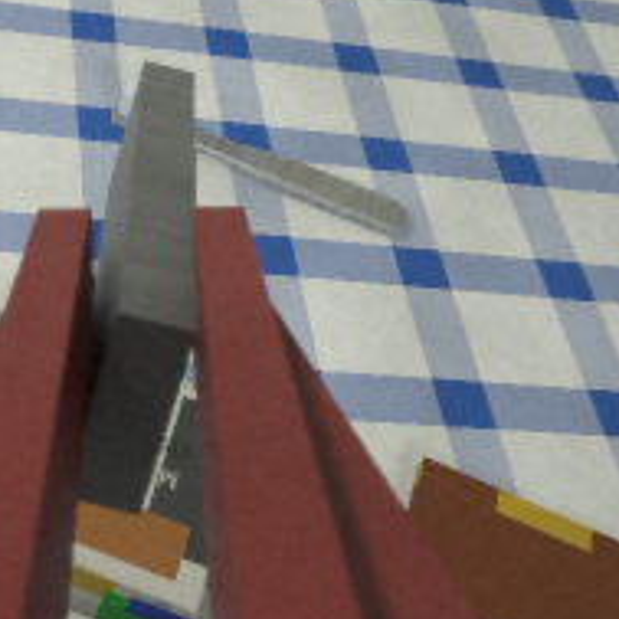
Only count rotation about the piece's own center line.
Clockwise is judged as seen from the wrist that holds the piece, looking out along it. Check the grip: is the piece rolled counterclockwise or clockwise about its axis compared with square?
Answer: Clockwise
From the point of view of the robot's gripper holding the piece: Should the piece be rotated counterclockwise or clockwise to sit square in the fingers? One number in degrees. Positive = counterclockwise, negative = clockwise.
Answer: 15.1
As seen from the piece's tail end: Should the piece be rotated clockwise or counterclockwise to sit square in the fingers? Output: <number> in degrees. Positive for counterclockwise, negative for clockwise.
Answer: 15.1
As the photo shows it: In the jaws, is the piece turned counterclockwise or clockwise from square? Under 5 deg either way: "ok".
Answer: Clockwise
